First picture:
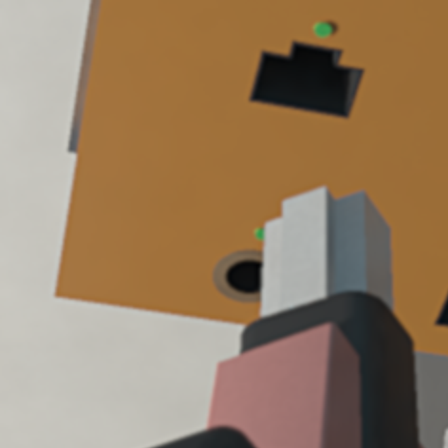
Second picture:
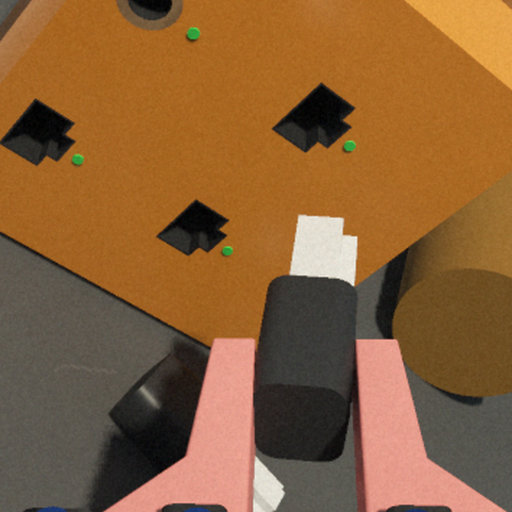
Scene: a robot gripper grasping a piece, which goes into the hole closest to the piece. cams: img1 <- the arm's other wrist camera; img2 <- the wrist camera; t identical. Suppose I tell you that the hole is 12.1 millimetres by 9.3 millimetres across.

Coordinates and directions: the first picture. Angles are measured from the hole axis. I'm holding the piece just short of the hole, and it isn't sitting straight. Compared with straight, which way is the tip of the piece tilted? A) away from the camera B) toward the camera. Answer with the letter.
B
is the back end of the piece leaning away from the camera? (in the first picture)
yes
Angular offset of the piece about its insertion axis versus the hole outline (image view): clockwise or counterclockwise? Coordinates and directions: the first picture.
counterclockwise
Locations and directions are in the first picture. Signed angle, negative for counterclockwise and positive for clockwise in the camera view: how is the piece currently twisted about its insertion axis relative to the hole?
-41°
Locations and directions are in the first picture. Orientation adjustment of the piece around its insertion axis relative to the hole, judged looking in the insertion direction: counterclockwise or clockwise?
clockwise
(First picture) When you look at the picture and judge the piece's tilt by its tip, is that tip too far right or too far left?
The tip is too far right.
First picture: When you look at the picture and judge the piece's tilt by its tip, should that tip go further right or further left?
The tip should go further left.
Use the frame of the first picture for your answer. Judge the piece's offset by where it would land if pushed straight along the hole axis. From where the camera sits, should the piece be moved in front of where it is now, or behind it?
behind
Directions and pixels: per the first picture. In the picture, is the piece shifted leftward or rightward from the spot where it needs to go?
It's shifted rightward.
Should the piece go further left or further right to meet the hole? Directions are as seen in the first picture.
left
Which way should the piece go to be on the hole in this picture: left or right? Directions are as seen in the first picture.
left
